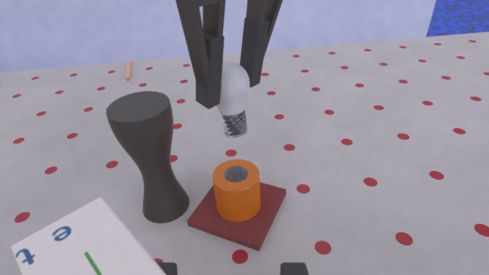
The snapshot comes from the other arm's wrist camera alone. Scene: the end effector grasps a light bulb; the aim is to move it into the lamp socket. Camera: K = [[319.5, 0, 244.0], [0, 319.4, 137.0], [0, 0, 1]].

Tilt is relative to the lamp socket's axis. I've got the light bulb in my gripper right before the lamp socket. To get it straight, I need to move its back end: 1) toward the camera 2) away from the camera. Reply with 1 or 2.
1
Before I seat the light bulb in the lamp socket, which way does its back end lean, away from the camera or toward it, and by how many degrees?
Away from the camera, by 7 degrees.
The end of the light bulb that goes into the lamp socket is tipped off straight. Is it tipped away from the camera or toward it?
toward
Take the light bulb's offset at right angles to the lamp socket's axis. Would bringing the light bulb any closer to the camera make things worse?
No
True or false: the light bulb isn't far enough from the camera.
False
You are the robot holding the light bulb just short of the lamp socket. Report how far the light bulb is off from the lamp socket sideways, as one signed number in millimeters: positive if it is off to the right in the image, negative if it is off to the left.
+2 mm
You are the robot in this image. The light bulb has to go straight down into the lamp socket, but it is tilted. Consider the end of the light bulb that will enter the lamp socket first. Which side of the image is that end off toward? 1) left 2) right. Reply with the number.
2
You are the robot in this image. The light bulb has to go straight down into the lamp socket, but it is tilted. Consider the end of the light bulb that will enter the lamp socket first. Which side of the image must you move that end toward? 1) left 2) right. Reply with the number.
1
